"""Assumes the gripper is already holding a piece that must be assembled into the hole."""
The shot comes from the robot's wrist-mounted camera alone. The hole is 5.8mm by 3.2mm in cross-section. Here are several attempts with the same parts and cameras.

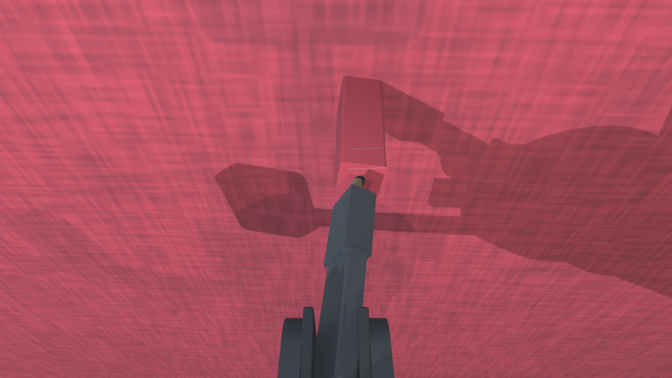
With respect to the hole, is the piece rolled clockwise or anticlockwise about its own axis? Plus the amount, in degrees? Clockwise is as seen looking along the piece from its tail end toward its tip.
clockwise, 17°

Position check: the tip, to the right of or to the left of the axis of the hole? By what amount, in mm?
left, 0.9 mm

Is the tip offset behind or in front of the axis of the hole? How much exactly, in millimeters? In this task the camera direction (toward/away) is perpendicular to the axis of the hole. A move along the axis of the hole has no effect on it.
in front, 1.6 mm

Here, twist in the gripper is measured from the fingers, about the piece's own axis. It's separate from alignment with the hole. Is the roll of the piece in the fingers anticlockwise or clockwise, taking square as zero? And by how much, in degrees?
clockwise, 25°

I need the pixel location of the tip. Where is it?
(356, 182)

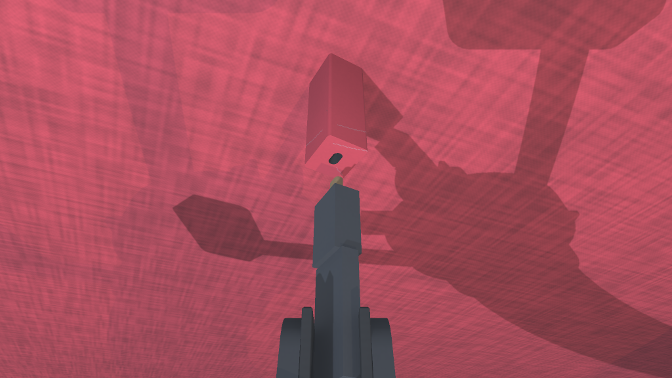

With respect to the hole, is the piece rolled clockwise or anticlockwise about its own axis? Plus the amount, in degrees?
anticlockwise, 2°

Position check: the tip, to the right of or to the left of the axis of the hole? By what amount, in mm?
right, 0.3 mm

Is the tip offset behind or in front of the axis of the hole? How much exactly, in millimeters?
behind, 1.8 mm

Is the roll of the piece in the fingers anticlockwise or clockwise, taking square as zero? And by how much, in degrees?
clockwise, 28°

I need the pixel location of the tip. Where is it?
(336, 181)
